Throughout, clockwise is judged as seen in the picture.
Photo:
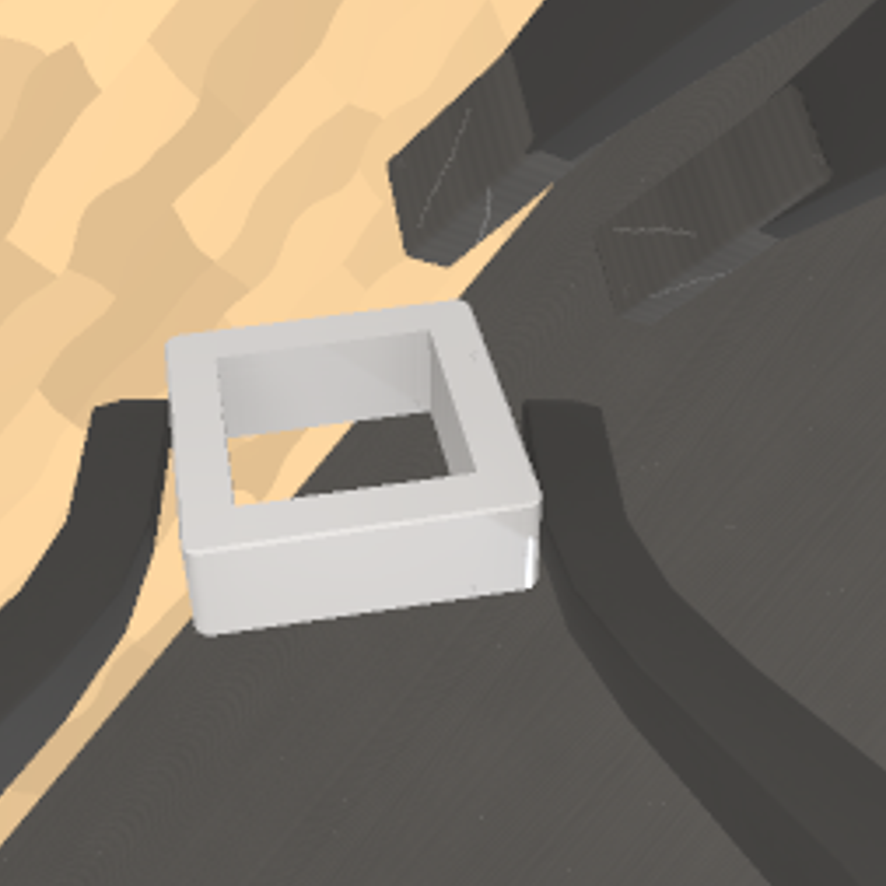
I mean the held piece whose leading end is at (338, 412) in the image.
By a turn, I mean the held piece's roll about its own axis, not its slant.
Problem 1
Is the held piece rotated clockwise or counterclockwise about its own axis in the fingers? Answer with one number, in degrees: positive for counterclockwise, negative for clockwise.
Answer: 9
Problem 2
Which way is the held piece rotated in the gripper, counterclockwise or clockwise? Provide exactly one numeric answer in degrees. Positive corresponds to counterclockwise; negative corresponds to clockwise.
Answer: 9
